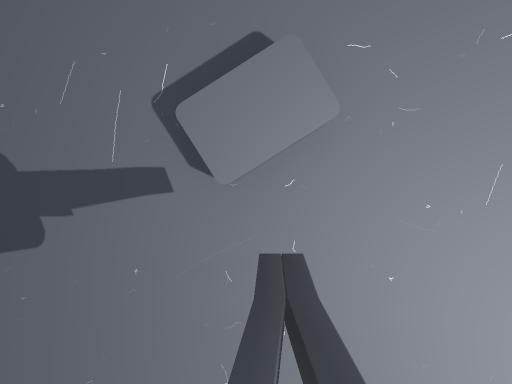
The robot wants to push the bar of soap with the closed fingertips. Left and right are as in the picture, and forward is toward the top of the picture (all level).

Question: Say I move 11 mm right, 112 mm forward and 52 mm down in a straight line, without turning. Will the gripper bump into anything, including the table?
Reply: No
